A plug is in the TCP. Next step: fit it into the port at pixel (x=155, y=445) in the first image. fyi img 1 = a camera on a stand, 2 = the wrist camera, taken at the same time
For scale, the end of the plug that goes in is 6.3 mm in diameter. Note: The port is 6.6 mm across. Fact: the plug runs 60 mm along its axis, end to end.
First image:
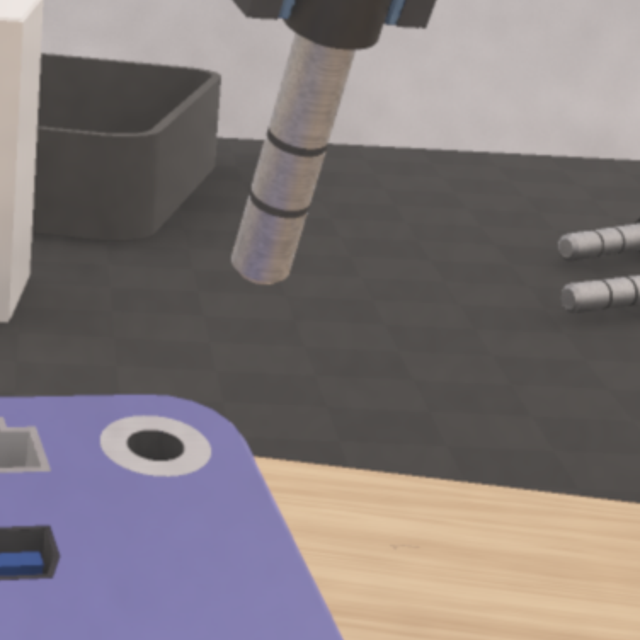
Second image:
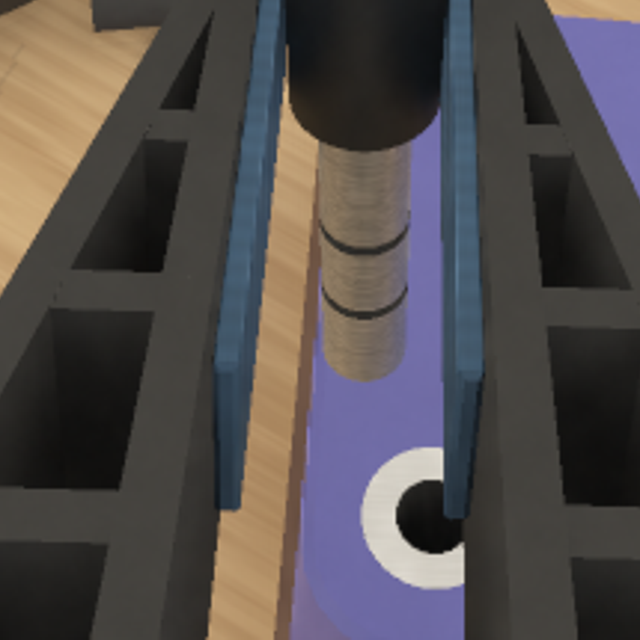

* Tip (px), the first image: x=258, y=272
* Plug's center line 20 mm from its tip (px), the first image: x=305, y=111
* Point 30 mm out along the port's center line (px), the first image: x=189, y=204
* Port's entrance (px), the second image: x=433, y=516
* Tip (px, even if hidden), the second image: x=364, y=353
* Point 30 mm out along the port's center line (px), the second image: x=473, y=354
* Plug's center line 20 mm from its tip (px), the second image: x=365, y=188
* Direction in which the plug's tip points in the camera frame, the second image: [-0.03, 0.75, 0.67]
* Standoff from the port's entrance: 23 mm
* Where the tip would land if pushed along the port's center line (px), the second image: x=345, y=478
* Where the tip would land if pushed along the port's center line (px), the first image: x=229, y=457
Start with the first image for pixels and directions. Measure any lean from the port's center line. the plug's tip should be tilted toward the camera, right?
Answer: yes
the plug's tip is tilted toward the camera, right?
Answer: no
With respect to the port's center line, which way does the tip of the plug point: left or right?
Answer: Left
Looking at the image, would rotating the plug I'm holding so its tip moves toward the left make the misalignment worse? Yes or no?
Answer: Yes
